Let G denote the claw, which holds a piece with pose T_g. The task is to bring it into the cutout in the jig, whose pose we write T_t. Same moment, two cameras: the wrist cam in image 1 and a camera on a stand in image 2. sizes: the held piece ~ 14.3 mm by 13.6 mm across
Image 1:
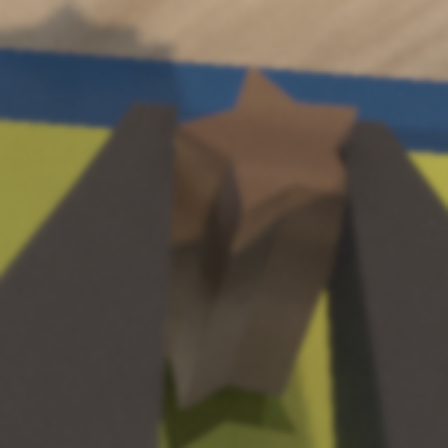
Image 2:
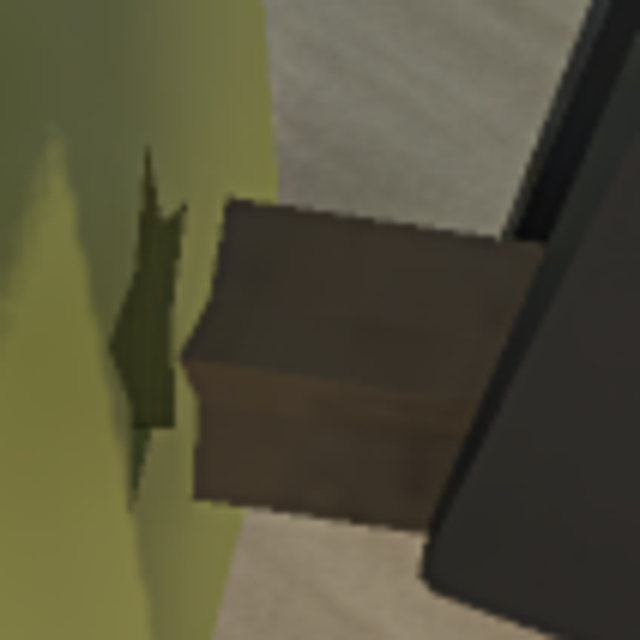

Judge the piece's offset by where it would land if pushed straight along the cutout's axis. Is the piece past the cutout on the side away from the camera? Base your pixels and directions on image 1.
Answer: Yes
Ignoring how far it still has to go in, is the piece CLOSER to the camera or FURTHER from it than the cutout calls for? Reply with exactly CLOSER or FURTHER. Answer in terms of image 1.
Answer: FURTHER
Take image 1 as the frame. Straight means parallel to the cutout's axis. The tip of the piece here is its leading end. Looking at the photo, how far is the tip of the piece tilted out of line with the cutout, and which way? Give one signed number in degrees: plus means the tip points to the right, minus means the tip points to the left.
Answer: -6.2°
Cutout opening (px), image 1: (209, 371)
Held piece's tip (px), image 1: (212, 343)
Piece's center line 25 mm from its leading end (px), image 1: (273, 155)
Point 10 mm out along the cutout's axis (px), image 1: (217, 303)
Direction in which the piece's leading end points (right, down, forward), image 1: [-0.11, 0.62, 0.78]
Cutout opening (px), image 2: (150, 328)
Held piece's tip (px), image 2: (222, 345)
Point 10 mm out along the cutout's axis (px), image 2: (364, 345)
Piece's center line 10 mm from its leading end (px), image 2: (431, 376)
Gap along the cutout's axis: 3.3 mm
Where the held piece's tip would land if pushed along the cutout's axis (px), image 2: (151, 339)
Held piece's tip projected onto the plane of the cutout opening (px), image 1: (209, 365)
